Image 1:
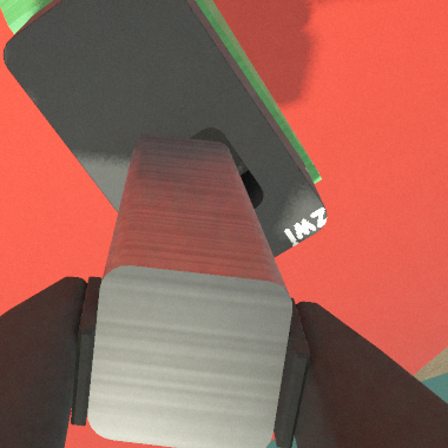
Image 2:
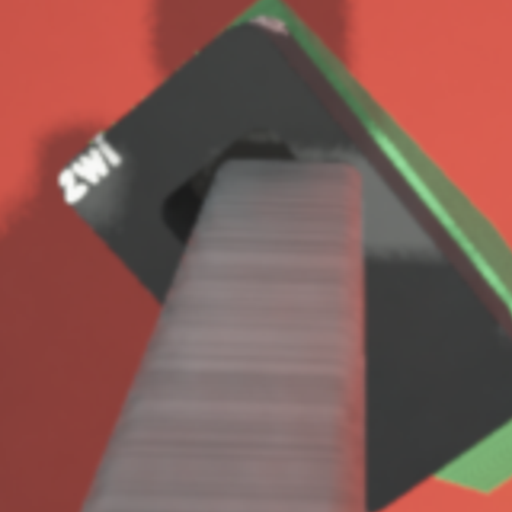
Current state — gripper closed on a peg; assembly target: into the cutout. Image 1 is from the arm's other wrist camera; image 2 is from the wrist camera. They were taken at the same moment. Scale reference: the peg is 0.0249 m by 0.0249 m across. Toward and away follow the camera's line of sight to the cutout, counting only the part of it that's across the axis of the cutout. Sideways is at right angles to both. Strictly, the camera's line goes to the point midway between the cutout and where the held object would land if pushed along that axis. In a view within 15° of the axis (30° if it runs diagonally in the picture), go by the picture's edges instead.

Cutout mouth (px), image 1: (200, 187)
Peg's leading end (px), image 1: (178, 185)
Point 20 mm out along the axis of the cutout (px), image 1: (204, 217)
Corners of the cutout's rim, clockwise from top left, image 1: (132, 175), (215, 121), (269, 199), (187, 249)
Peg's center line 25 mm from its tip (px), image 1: (179, 208)
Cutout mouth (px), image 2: (255, 220)
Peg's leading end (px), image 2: (288, 229)
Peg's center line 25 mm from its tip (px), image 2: (277, 292)
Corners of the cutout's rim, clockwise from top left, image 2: (151, 209), (263, 117), (358, 232), (247, 317)
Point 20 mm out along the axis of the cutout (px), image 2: (240, 251)
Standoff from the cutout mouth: 2.0 mm
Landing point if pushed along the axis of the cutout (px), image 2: (289, 226)
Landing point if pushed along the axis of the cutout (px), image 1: (178, 182)
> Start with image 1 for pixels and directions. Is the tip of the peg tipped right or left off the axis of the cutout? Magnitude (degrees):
1 deg left
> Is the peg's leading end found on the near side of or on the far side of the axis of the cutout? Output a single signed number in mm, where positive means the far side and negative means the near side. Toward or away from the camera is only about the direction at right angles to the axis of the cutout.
-1.9
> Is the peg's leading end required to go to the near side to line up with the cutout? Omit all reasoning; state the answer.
No
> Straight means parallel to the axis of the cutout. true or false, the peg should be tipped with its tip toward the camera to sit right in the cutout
true
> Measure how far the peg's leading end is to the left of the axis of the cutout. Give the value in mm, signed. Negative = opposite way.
5.9
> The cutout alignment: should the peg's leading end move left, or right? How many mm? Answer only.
5.9 mm right
